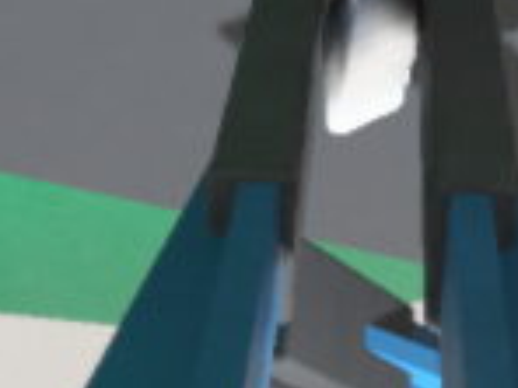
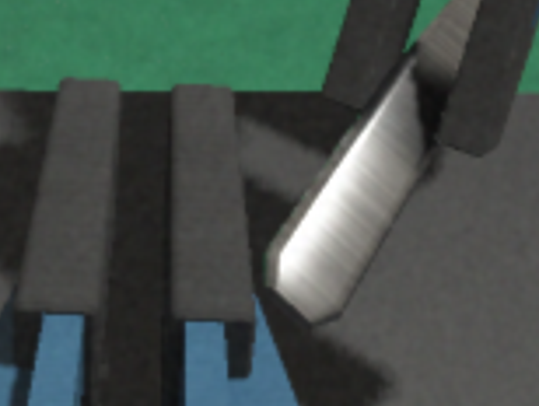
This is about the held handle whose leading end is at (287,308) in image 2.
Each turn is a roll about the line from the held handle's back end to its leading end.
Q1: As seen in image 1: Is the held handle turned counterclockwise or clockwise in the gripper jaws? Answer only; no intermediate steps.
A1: Counterclockwise
